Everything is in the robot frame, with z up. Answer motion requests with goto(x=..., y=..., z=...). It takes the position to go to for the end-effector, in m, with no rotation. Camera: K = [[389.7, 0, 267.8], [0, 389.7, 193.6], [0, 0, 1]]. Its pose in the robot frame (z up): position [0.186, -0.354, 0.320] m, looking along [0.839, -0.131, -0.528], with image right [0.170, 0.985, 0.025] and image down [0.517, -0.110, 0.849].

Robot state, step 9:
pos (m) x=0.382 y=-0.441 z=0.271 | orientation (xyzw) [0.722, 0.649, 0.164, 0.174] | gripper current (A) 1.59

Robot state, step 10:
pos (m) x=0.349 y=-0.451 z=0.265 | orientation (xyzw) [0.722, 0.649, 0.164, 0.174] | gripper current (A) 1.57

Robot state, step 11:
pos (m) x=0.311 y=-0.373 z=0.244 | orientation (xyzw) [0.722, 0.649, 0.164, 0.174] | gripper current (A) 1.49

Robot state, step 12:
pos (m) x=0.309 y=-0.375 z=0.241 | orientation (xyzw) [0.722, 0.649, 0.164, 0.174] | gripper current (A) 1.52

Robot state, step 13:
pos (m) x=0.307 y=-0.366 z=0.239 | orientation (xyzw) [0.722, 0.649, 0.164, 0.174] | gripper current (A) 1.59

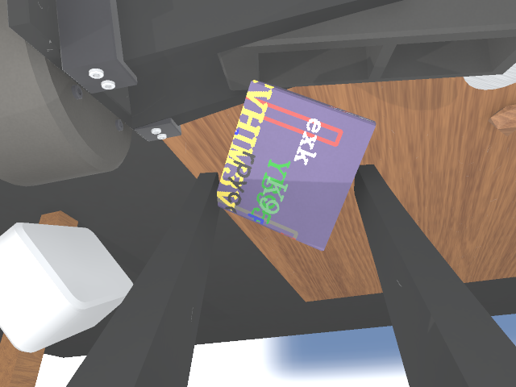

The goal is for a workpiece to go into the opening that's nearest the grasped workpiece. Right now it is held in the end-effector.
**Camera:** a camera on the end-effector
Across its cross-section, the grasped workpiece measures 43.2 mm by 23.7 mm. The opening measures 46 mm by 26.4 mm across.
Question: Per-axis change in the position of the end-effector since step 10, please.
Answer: x=-0.042 y=0.085 z=-0.026
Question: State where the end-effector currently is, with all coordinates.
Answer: x=0.307 y=-0.366 z=0.239
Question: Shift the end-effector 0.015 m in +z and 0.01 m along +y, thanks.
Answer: goto(x=0.307, y=-0.356, z=0.254)
